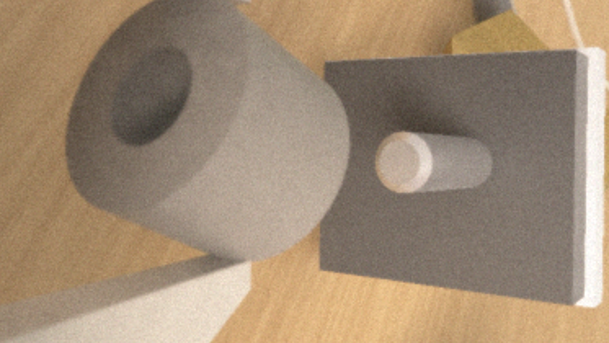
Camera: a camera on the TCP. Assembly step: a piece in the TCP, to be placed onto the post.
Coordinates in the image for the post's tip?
(399,162)
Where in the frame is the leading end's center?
(260,161)
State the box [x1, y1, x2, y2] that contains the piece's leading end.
[181, 69, 350, 263]
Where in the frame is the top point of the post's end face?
(399,140)
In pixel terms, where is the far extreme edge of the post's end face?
(379,162)
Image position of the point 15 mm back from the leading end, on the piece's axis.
(179,112)
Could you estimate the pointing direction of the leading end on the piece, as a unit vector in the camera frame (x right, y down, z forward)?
[0.57, 0.39, 0.72]
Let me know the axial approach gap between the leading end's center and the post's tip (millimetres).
39.1 mm
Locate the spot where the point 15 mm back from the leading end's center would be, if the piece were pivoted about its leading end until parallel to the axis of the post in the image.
(178,161)
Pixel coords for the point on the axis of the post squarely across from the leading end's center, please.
(264,162)
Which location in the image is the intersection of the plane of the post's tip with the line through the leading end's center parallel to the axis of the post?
(395,162)
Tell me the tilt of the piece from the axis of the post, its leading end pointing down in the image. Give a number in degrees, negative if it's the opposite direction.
20
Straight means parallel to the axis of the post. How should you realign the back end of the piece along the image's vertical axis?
Tilt it down
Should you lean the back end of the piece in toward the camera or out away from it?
toward
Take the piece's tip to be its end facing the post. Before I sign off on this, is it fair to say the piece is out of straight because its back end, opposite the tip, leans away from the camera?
Yes
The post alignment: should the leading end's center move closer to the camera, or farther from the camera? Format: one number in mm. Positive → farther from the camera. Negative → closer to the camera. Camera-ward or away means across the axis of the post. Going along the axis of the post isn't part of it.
-0.7
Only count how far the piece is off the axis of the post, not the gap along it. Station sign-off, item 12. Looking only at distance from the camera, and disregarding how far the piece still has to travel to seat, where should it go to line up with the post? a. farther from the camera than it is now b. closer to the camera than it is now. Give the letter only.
b
